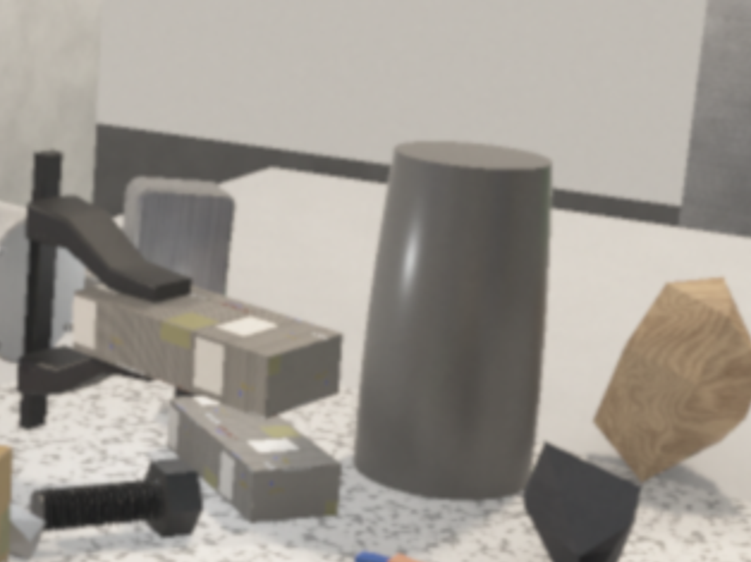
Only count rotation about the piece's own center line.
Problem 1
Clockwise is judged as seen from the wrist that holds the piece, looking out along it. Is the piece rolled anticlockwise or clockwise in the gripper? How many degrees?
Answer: Clockwise, 3 degrees
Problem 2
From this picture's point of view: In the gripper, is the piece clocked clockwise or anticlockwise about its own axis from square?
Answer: Anticlockwise
